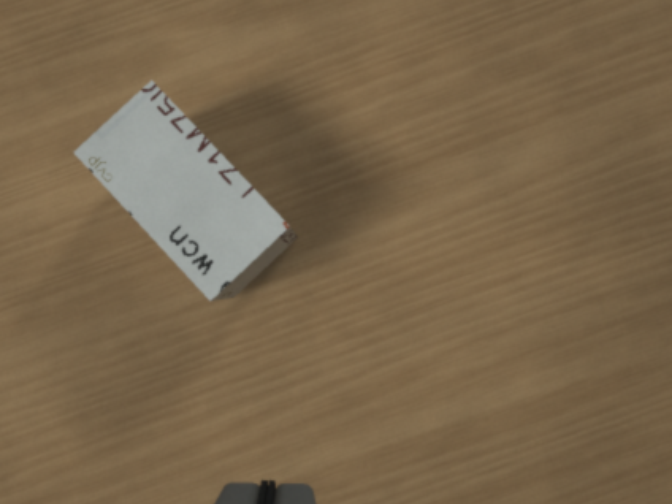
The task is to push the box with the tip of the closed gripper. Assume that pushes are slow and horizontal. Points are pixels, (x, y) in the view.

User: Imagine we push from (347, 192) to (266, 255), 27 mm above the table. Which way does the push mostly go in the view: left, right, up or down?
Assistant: left

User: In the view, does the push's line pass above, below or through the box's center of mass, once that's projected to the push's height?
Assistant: Below it

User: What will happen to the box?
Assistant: It slides, and turns clockwise by about 25° (seen from above).
